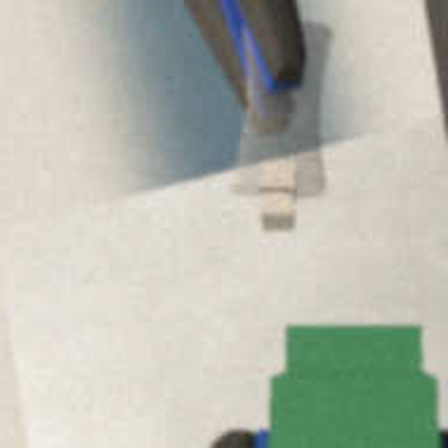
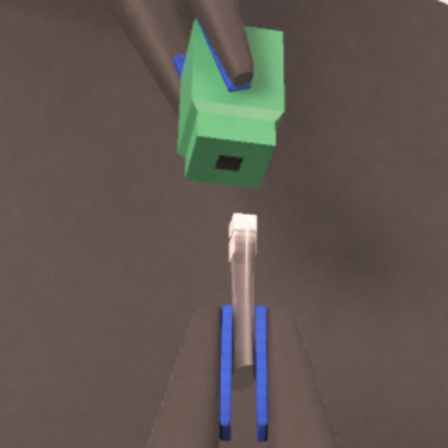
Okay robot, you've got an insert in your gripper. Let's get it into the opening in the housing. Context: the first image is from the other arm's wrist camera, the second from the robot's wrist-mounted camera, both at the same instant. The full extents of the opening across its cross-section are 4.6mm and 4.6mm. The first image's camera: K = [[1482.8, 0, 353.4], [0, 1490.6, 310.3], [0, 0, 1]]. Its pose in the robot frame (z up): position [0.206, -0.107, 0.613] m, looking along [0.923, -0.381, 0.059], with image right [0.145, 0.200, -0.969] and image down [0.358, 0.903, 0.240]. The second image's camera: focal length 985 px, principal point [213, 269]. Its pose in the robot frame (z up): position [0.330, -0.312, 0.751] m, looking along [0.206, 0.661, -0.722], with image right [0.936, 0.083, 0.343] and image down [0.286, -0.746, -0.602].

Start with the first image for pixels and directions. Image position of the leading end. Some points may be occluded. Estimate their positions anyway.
[276, 222]
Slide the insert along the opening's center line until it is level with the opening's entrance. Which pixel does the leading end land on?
[272, 359]
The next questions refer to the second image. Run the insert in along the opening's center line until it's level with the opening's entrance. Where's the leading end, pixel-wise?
[243, 135]
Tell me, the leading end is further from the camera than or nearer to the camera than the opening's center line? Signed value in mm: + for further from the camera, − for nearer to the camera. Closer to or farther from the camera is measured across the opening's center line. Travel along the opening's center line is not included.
-9.1
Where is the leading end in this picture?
[242, 219]
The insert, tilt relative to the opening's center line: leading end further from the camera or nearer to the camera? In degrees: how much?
nearer, 1°
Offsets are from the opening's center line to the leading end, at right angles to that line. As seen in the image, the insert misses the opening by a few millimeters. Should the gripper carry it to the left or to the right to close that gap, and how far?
To the left, 2.8 mm
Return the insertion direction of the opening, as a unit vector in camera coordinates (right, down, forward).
[0.02, -0.87, 0.49]
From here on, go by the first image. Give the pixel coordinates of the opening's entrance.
[353, 355]
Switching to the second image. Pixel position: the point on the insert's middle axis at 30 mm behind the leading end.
[243, 376]
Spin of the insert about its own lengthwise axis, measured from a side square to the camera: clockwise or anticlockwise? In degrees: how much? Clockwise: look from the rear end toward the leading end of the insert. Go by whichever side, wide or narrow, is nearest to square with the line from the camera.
Can't tell exactly from this view: somewhere between 17° clockwise and 14° anticlockwise. I'd look again from closer, or from another side.
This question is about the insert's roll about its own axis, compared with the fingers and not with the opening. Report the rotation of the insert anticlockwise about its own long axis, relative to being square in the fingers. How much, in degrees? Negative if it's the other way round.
-11
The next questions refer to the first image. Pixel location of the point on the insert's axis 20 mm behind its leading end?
[284, 92]
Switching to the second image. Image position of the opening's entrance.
[228, 163]
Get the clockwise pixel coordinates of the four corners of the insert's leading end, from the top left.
[233, 213], [256, 215], [251, 226], [229, 224]
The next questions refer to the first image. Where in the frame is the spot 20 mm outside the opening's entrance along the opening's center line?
[353, 210]
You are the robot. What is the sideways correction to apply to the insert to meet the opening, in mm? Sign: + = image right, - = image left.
+9.4 mm
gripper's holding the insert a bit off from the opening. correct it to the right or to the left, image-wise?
to the right
